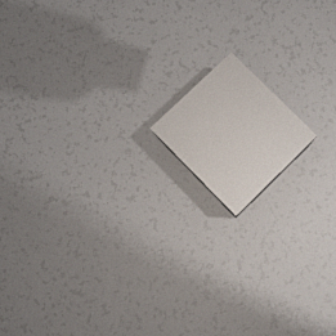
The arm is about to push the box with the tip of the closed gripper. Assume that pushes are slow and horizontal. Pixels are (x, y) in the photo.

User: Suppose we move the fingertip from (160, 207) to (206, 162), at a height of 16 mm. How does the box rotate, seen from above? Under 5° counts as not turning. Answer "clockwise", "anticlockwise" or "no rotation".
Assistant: no rotation
